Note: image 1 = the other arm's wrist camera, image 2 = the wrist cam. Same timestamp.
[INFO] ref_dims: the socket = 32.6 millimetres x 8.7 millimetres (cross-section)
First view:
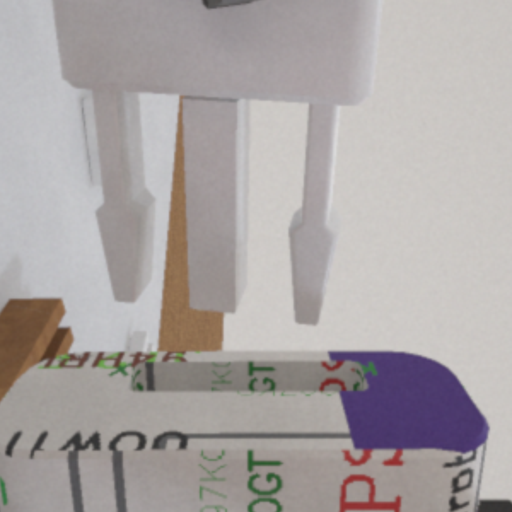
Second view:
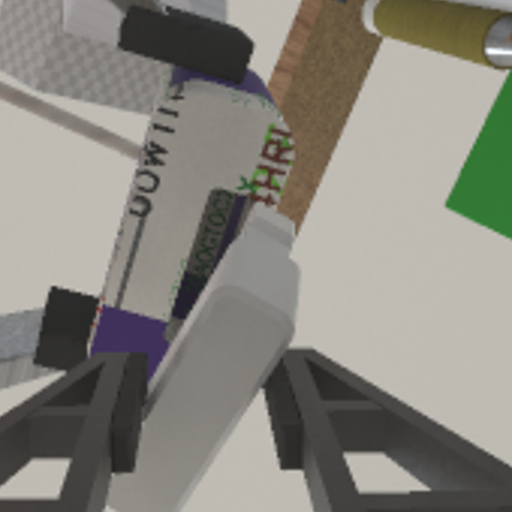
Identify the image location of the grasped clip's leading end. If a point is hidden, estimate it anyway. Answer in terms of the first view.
(219, 298)
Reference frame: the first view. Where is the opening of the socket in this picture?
(248, 375)
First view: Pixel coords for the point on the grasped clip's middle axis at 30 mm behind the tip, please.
(217, 76)
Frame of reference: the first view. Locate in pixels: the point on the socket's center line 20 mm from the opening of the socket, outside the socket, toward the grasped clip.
(247, 237)
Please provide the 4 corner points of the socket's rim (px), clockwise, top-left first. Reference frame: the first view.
(137, 361), (358, 361), (370, 391), (125, 391)
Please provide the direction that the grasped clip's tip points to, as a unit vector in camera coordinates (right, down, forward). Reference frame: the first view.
[-0.02, 0.88, 0.48]
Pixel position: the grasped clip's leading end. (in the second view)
(235, 279)
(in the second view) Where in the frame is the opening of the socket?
(208, 272)
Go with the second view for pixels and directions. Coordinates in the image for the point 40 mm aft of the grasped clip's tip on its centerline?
(199, 386)
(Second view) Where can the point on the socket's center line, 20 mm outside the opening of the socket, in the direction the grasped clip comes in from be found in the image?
(210, 317)
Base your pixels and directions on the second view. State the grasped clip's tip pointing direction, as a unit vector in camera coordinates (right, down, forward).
[0.18, -0.30, 0.94]
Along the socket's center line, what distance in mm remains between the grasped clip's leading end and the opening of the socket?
10.1 mm
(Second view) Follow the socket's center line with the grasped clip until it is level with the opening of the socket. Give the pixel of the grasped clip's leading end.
(233, 258)
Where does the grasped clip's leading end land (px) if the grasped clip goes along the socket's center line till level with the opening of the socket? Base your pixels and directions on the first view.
(220, 363)
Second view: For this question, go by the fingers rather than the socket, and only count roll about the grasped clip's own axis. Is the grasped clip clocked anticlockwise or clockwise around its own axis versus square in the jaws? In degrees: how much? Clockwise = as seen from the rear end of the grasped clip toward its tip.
clockwise, 30°
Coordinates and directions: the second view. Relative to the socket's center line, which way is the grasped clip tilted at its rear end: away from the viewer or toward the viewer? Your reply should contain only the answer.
toward
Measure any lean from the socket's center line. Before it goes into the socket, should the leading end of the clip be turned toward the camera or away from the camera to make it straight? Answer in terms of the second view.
toward
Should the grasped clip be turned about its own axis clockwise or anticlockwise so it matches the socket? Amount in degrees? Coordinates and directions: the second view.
anticlockwise, 11°
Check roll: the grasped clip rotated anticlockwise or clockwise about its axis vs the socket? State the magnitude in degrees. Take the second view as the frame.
clockwise, 11°
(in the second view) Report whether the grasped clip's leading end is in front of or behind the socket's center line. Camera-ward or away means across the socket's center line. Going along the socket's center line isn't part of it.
in front
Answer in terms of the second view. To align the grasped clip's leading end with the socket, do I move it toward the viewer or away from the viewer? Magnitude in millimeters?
away, 2.3 mm
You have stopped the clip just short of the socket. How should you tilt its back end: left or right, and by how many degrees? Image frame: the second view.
Right, 9°
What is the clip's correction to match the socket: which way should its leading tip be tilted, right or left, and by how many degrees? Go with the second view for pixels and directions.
Left, 9 degrees
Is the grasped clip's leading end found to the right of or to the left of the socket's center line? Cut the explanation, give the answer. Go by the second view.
right
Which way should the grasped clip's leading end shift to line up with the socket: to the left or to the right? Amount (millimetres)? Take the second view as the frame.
left, 4.9 mm
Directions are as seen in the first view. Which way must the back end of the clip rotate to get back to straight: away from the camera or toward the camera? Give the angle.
Away from the camera, 10°
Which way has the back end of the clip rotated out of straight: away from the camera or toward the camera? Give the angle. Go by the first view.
Toward the camera, 10°
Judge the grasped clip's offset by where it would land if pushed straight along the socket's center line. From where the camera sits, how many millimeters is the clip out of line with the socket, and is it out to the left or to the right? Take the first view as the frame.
3.9 mm, to the left
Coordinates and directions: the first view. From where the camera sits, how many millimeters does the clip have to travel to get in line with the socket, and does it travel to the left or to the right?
3.9 mm, to the right
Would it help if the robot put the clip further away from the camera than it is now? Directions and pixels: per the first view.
No
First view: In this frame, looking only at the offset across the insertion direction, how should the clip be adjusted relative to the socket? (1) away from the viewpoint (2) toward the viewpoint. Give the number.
2
